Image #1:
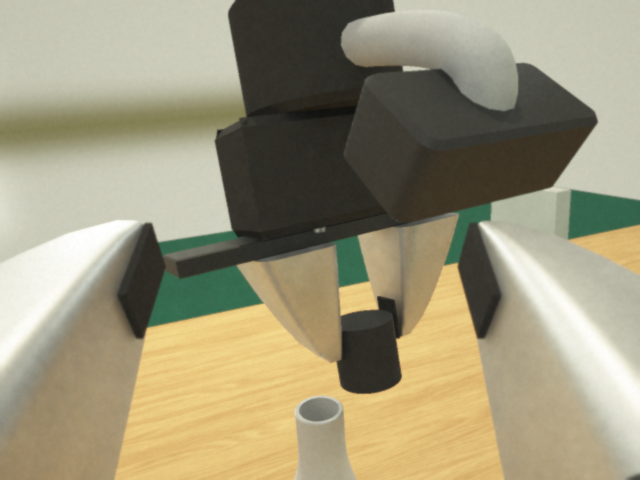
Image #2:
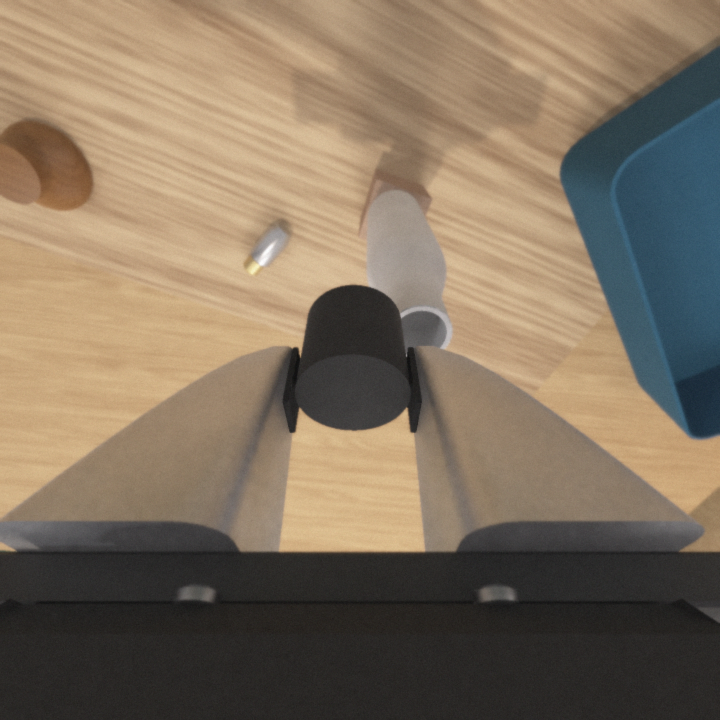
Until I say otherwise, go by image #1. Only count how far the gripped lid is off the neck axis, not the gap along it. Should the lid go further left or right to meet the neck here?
left

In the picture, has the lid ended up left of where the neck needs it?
No

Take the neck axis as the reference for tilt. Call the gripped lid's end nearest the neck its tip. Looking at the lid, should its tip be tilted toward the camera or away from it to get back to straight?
away

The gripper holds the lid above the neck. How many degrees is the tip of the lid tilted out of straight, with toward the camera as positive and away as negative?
+7°

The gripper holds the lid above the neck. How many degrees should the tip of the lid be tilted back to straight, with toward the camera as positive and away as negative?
-7°

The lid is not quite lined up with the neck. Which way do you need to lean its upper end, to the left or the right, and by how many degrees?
To the right, 6°

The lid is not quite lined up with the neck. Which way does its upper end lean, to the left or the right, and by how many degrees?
To the left, 6°

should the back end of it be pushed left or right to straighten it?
right

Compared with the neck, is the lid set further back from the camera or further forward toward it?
Further back
